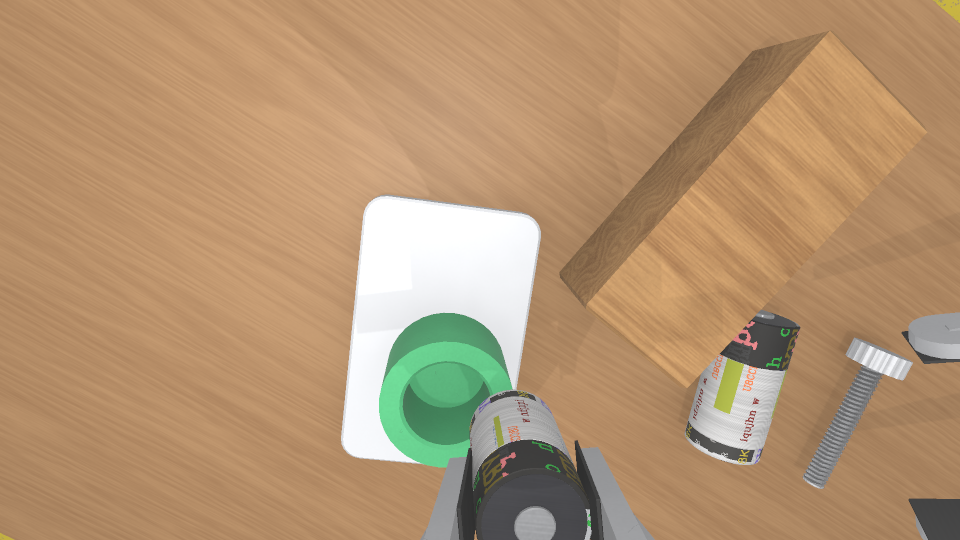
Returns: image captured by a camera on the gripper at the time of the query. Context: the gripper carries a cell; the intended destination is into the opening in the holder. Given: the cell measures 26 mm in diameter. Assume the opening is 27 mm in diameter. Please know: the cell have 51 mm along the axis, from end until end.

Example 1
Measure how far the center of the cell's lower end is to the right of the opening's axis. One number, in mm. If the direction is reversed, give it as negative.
18.6
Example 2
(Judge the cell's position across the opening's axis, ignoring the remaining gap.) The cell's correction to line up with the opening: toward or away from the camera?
Toward
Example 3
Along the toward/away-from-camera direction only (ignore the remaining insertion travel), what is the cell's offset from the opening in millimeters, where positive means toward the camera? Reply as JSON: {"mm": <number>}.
{"mm": -8.7}
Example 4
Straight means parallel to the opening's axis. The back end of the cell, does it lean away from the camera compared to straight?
No
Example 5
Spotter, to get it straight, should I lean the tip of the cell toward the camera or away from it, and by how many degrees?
Toward the camera, 4°
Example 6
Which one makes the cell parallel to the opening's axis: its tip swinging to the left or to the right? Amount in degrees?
0°
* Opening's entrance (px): (447, 406)
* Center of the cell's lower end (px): (512, 430)
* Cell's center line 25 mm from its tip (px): (521, 470)
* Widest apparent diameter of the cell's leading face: 86 px
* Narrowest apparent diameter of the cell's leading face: 81 px
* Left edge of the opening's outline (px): (403, 412)
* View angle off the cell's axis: 24°
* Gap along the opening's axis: 4.4 mm
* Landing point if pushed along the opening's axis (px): (510, 423)
